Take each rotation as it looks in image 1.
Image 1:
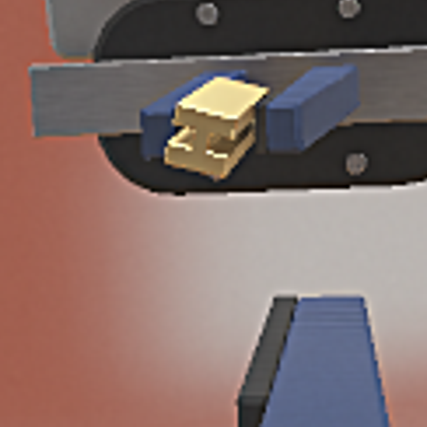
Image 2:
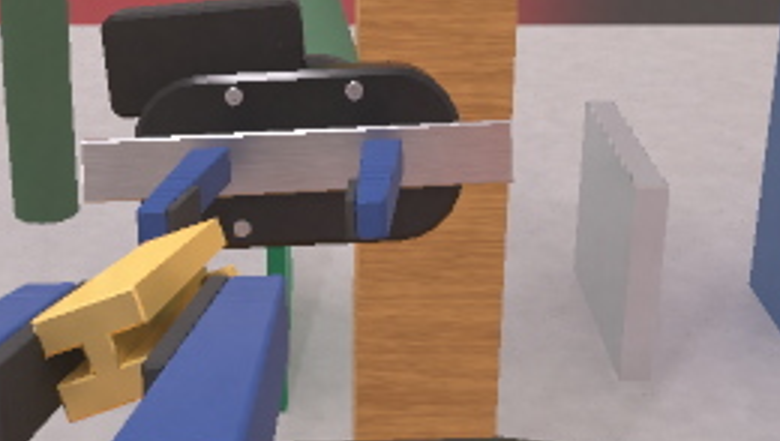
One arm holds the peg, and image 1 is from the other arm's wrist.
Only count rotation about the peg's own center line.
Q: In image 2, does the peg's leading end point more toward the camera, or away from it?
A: Away
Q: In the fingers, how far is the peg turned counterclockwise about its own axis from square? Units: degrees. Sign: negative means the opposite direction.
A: -17.0
